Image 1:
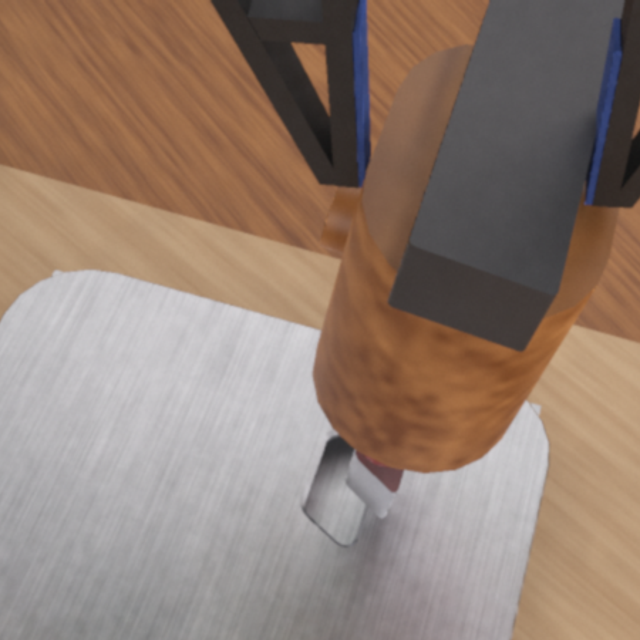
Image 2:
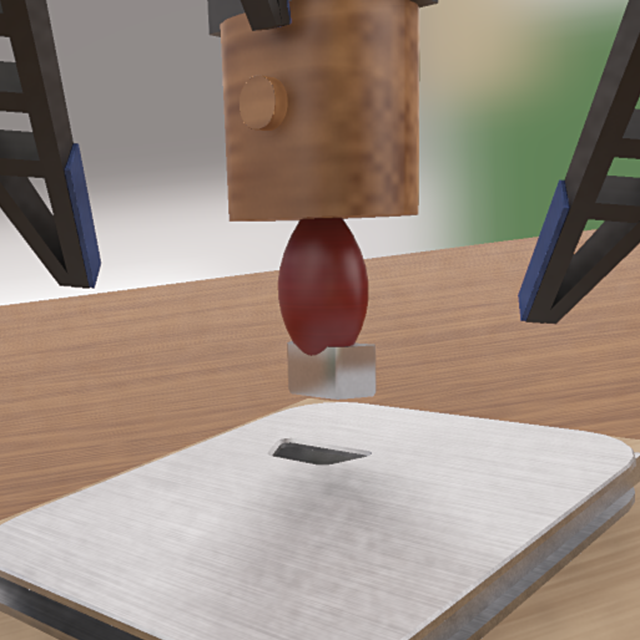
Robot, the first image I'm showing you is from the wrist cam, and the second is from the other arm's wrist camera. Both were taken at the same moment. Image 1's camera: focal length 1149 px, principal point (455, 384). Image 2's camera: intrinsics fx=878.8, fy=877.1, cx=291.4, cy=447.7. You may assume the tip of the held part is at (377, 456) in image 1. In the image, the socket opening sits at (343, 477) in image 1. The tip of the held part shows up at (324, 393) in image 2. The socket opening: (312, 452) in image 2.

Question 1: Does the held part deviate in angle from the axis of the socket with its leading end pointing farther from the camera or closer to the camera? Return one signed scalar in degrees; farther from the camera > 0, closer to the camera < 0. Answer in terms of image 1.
1
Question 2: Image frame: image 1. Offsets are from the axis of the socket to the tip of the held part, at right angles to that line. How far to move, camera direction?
1.1 mm away from the camera.
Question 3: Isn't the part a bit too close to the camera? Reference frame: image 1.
Yes
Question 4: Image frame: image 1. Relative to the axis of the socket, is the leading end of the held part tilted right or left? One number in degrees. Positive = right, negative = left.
-6
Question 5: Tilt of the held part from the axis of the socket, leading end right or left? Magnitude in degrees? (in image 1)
Left, 6°
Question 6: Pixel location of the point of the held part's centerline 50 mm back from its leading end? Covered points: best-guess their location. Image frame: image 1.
(460, 266)
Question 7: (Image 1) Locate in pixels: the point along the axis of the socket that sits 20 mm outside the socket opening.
(352, 413)
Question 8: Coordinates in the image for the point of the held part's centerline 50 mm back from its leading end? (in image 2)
(319, 120)
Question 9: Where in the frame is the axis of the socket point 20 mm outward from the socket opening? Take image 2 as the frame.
(301, 351)
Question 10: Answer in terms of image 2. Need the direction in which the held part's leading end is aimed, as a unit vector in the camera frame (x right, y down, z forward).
[0.03, 0.97, 0.23]
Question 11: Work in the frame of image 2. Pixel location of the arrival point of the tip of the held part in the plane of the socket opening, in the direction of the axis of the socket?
(329, 445)
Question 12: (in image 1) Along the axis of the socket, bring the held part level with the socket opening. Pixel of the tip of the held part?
(372, 488)
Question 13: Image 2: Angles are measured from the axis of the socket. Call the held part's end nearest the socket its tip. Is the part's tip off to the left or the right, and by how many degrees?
The left, 4°
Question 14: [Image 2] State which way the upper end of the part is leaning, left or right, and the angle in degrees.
Right, 4 degrees
